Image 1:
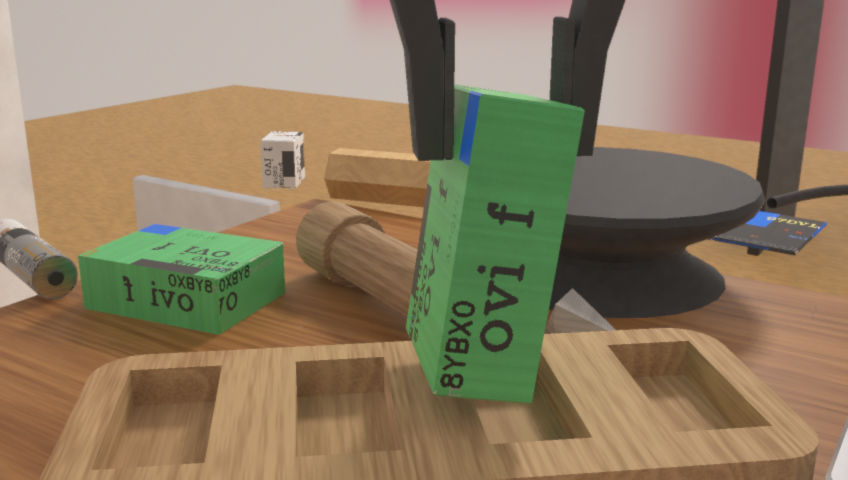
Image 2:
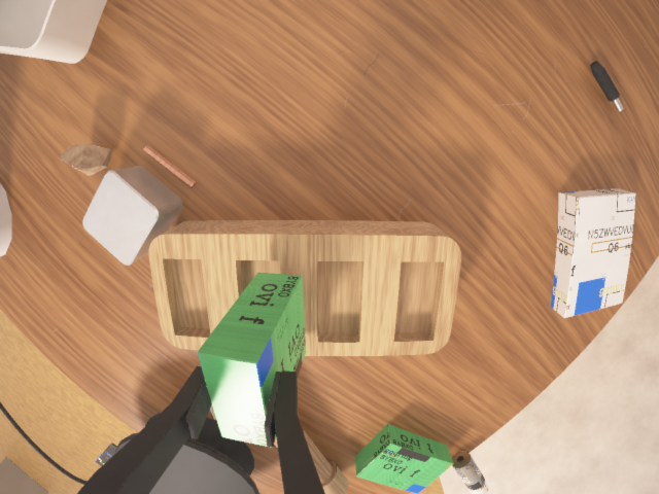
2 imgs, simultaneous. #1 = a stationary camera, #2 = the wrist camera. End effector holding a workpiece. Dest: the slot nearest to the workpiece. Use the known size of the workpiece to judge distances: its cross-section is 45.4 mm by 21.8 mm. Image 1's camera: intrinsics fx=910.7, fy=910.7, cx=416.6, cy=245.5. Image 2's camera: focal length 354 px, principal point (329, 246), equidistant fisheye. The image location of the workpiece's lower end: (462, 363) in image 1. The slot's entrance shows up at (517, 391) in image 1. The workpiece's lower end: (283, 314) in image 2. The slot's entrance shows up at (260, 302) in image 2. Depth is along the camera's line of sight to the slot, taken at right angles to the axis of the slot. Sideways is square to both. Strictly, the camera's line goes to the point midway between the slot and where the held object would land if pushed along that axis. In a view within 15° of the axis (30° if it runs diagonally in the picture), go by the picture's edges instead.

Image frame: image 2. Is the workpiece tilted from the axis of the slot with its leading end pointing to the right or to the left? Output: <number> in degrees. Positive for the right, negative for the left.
7

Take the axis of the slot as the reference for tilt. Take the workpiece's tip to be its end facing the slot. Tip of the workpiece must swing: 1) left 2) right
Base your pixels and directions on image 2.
1

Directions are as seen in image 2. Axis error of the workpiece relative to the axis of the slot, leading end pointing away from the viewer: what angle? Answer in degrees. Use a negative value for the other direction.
-8

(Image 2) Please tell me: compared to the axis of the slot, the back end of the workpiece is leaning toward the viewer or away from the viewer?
away

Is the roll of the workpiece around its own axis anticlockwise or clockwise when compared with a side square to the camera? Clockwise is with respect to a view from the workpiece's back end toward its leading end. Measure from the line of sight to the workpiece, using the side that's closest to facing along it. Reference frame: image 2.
anticlockwise

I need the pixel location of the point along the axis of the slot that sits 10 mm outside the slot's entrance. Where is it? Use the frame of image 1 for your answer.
(518, 353)

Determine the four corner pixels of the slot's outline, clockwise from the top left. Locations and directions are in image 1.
(454, 353), (539, 348), (592, 437), (489, 444)

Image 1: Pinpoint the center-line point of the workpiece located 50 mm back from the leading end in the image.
(496, 156)

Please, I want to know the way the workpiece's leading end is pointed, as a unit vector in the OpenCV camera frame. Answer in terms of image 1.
[-0.14, 0.97, 0.20]

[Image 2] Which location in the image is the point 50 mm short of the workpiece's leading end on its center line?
(249, 380)

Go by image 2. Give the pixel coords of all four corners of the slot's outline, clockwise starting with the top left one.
(235, 260), (279, 260), (283, 341), (242, 339)

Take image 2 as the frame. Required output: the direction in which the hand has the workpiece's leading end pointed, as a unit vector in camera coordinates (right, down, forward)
[0.16, -0.36, 0.92]

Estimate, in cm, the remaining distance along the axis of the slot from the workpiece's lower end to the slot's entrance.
0.66 cm

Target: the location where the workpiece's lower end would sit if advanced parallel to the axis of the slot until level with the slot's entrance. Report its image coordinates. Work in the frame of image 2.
(284, 308)

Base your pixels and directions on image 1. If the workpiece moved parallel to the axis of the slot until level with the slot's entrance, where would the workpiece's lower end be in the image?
(462, 389)

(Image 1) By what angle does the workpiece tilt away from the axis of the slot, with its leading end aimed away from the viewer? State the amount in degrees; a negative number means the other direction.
-7

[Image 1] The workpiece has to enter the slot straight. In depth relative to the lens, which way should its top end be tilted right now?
Toward the lens

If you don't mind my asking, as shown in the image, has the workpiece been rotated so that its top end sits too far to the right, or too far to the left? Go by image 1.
Its top end sits 8° too far to the right.
